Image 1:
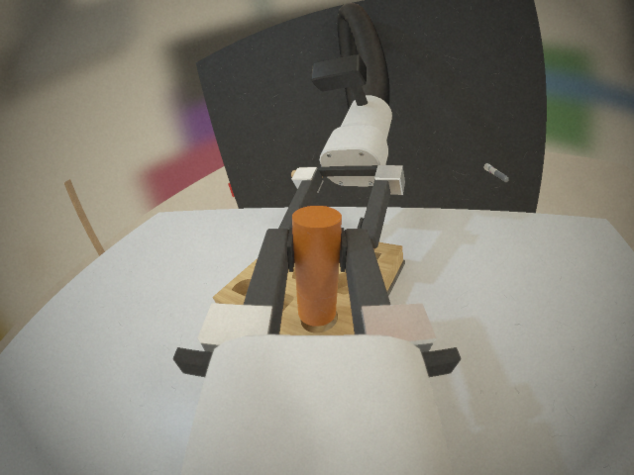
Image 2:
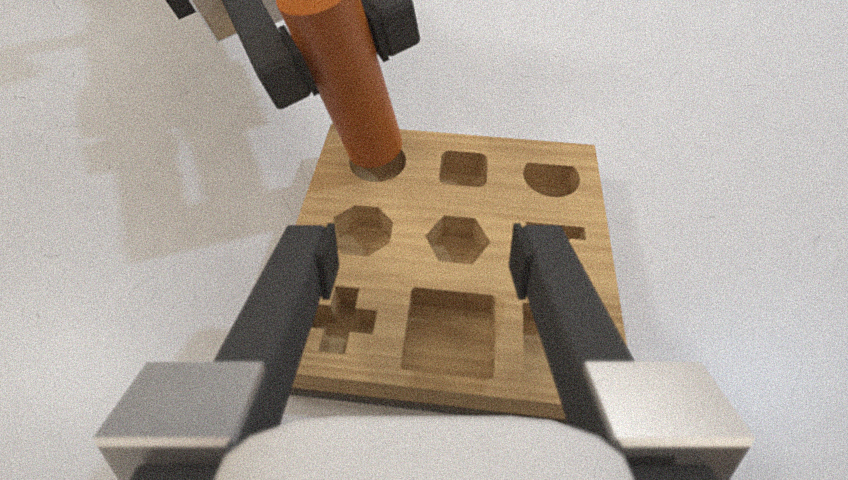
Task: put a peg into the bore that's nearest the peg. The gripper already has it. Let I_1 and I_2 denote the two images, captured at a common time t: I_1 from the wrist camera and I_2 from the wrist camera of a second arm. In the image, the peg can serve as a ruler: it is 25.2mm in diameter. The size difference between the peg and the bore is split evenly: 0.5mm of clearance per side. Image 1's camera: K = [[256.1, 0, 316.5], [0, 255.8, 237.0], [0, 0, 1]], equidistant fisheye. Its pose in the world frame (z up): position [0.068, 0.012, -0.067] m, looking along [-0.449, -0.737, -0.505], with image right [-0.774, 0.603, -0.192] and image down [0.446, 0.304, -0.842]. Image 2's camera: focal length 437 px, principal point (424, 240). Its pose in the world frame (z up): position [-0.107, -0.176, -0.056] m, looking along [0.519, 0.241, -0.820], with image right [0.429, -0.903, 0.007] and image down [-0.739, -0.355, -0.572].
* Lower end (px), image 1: (317, 311)
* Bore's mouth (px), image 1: (319, 318)
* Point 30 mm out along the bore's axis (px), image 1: (310, 286)
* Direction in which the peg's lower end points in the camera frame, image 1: [0.00, 0.86, 0.52]
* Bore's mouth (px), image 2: (377, 161)
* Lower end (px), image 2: (374, 145)
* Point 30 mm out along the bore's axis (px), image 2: (371, 107)
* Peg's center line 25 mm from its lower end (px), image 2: (358, 102)
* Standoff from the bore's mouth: 0.0083 m
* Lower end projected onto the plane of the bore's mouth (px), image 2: (376, 159)
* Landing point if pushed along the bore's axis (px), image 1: (319, 319)

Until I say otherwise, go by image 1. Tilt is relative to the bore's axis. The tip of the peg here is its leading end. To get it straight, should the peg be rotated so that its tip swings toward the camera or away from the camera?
Toward the camera

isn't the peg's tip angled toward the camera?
no

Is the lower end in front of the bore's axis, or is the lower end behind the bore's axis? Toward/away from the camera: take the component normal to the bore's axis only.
In front

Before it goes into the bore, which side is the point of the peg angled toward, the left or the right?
It's angled toward the left.

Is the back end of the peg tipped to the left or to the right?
right
